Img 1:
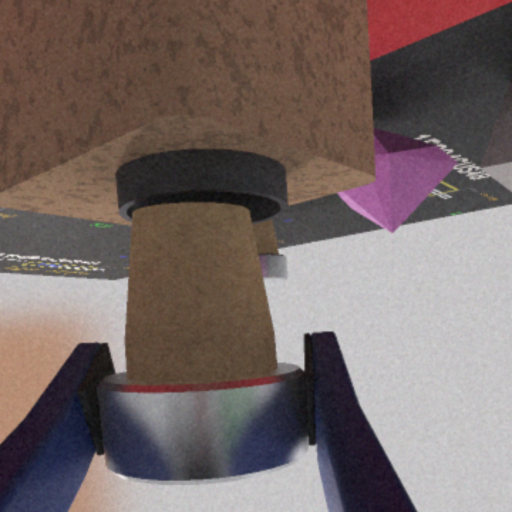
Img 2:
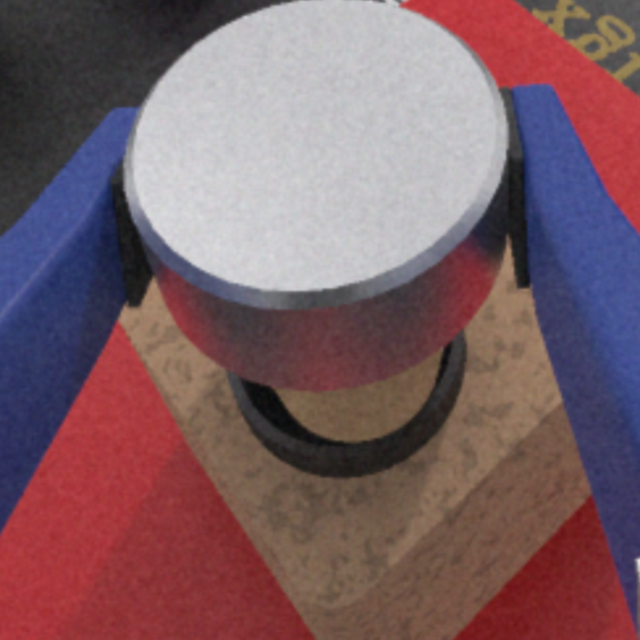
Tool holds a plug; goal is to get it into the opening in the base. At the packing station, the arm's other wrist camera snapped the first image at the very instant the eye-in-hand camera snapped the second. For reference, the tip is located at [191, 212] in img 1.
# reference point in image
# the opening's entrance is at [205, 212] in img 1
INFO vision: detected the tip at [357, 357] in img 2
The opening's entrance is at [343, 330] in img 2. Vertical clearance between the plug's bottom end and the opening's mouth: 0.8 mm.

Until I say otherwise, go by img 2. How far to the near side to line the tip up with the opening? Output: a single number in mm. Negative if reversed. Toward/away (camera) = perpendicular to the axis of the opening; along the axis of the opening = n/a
-4.0
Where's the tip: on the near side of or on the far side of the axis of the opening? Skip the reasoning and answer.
near side
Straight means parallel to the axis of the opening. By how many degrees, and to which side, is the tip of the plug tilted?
2° to the left
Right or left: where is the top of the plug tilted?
right
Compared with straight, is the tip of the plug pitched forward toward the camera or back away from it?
The tip is pitched forward toward the camera.
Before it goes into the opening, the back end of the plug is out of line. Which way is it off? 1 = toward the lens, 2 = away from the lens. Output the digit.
2
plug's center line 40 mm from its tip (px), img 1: [209, 451]
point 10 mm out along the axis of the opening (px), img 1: [210, 272]
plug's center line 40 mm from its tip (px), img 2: [315, 132]
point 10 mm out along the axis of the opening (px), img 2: [332, 288]
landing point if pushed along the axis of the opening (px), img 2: [357, 360]
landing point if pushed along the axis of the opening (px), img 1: [191, 207]
